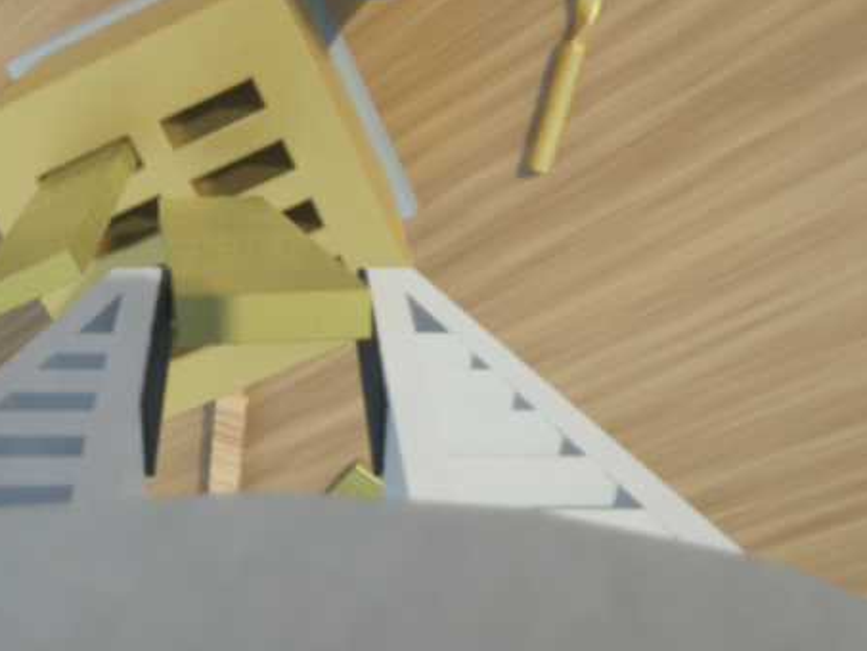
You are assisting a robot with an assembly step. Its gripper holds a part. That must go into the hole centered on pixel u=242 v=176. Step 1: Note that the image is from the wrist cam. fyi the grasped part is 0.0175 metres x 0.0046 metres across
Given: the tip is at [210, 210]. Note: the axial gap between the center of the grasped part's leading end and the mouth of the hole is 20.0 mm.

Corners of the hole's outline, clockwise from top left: [189, 182], [281, 140], [296, 169], [204, 211]
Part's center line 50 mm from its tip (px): [234, 250]
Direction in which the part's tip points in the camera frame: [-0.11, -0.14, 0.98]
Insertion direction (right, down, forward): [0.03, -0.35, 0.93]
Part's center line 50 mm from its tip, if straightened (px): [182, 332]
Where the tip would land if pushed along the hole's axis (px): [217, 176]
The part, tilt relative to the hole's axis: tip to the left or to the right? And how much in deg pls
Left, 5 degrees
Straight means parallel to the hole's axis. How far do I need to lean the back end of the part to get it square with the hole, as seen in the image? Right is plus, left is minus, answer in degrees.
-5°
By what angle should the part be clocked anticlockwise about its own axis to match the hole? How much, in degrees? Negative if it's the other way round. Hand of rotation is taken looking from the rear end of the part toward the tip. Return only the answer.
25
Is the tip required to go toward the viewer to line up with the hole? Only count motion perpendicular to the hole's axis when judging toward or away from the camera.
Yes
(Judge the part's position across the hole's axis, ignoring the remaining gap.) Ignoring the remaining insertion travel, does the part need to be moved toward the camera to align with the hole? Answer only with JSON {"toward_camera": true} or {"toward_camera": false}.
{"toward_camera": true}
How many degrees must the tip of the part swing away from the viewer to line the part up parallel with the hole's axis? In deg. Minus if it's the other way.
-14
